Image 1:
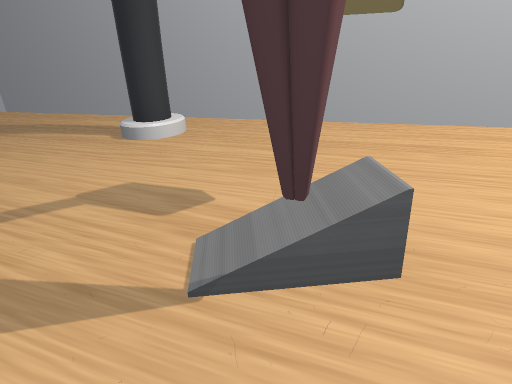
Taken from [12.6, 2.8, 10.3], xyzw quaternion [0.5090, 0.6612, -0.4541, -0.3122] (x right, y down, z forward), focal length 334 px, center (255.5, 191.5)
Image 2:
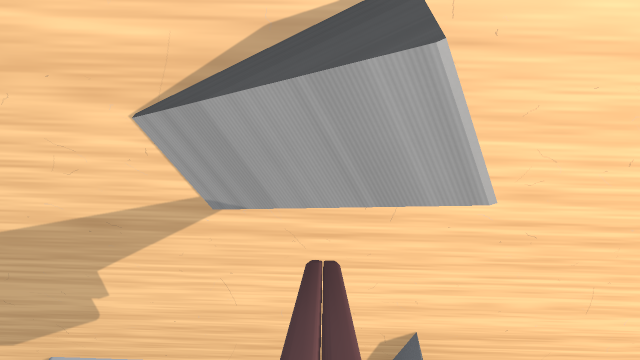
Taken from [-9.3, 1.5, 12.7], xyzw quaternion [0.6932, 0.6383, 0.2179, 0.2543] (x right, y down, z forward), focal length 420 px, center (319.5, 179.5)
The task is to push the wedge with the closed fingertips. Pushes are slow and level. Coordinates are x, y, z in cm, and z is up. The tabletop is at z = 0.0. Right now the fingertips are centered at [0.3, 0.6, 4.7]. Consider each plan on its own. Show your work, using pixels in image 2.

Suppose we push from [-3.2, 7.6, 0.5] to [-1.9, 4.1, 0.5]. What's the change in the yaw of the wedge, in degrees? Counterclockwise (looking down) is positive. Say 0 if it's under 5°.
Center of mass: [332, 120]
Path: [544, 71] to [426, 117]
Looking along the push, its line passes 1.8 cm left of the center of mass.
Pushing on the left turns it clockwise.
Answer: -12

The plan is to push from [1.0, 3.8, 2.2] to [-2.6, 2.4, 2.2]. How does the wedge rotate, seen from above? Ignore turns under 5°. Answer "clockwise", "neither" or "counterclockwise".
Center of mass: [332, 120]
Path: [421, 217] to [379, 130]
Looking along the push, its line passes 1.3 cm right of the center of mass.
Pushing on the right turns it counterclockwise.
Answer: counterclockwise
